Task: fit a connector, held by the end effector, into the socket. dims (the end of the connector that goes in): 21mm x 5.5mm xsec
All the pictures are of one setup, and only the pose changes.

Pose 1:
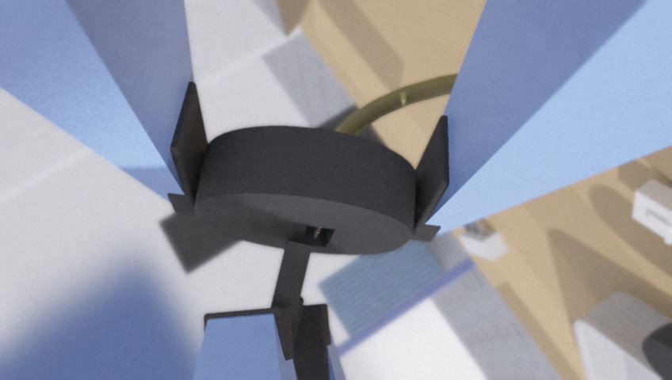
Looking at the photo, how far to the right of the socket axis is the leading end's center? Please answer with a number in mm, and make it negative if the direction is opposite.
-4
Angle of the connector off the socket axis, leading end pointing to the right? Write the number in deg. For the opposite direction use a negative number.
6
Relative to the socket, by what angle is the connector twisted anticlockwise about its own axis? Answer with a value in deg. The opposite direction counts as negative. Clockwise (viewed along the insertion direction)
-1
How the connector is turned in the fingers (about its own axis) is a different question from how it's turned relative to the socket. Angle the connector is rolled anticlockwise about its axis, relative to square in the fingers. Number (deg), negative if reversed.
-22
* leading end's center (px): [298, 242]
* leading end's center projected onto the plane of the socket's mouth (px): [299, 232]

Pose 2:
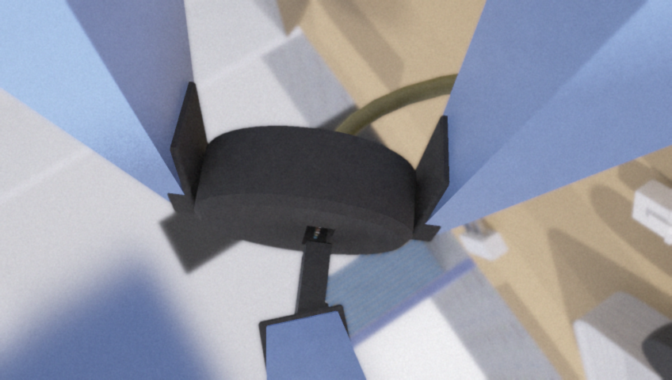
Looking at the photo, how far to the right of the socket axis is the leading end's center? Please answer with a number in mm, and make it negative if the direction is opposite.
0
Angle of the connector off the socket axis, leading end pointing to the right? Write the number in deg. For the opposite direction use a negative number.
0
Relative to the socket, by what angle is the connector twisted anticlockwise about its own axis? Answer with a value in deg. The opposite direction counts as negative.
0
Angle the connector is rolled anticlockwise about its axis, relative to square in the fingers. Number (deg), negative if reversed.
0
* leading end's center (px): [315, 249]
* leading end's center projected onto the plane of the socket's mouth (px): [317, 237]

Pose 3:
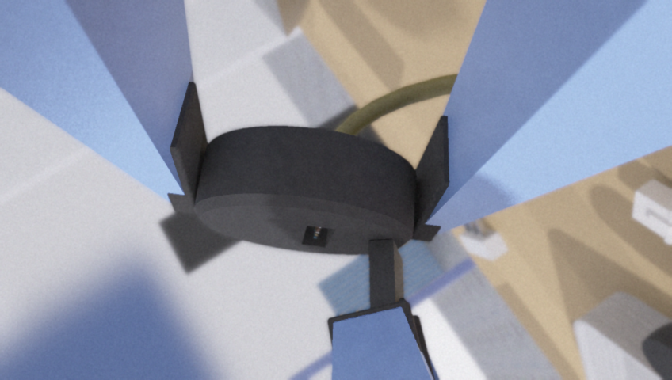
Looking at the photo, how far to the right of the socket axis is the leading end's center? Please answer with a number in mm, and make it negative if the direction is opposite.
17
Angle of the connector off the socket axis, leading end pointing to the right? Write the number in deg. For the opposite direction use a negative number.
-6
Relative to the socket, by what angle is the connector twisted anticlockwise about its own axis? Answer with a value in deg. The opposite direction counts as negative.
20
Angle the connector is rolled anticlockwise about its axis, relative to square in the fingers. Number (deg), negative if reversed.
0
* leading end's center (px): [386, 249]
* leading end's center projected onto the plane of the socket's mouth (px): [387, 247]

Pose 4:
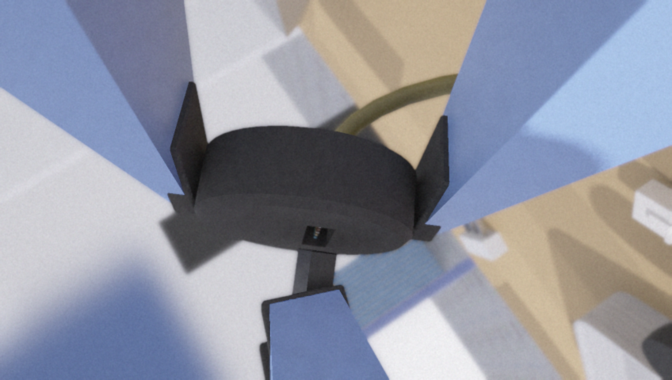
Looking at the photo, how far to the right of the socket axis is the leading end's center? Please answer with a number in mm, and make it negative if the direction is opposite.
0
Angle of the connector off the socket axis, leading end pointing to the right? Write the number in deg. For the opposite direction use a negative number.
1
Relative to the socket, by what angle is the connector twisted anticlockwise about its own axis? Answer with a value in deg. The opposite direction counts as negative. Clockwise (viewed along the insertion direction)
-7
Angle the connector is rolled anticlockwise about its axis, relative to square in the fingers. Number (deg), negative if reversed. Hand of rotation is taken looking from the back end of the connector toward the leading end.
-7
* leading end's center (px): [315, 250]
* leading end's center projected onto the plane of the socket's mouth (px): [317, 235]

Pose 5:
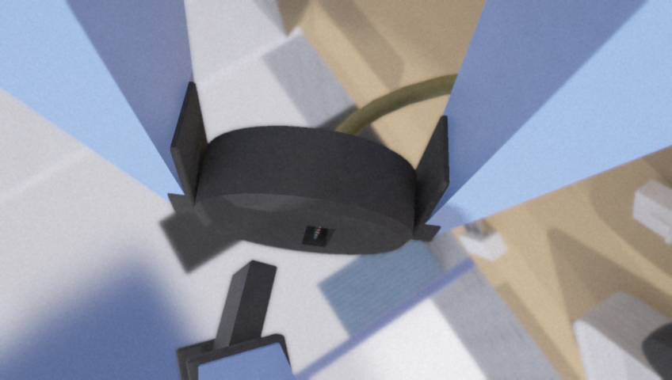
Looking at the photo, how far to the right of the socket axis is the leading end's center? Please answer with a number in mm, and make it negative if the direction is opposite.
-13
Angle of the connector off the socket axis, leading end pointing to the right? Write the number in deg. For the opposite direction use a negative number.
5
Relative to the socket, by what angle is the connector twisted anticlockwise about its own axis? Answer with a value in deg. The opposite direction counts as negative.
-14
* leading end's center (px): [253, 270]
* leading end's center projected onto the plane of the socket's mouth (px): [260, 223]

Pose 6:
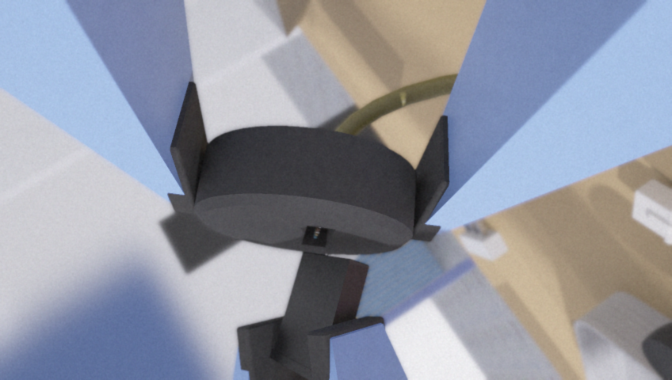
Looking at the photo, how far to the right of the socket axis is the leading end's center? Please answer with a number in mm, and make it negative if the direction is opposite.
5
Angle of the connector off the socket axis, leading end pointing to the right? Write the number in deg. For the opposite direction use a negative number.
9
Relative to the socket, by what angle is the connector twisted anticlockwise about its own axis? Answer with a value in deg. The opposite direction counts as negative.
-28
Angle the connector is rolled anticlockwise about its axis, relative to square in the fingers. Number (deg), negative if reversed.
4
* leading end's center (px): [334, 257]
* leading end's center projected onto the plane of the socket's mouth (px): [336, 239]

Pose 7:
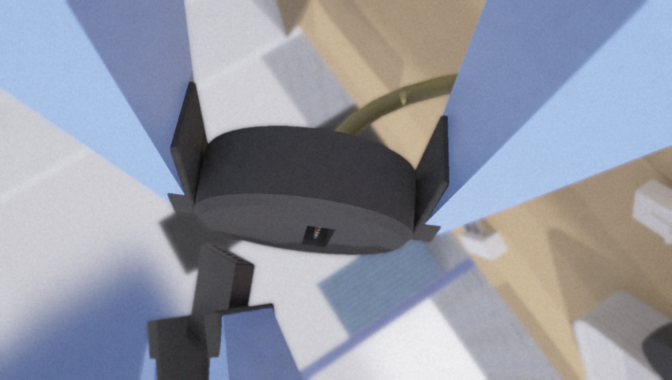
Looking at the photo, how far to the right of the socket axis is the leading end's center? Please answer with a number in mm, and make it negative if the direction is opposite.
-21
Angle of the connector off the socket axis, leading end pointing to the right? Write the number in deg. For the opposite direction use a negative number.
1
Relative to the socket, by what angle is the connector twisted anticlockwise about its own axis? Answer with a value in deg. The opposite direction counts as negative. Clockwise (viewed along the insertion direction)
-33
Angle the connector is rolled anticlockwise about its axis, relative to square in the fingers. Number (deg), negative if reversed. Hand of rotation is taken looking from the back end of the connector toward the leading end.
6
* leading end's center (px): [227, 253]
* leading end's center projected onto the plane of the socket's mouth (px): [229, 239]

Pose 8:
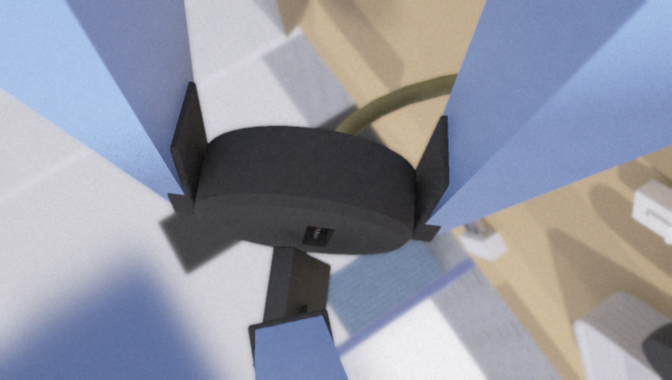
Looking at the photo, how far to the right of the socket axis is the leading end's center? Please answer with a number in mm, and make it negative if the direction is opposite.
-2
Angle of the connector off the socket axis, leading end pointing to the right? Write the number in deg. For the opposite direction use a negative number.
0
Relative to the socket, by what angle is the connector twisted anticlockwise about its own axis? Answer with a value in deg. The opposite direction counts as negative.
30
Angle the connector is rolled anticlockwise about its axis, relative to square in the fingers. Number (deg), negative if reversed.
30
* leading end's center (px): [304, 255]
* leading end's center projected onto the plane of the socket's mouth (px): [306, 241]
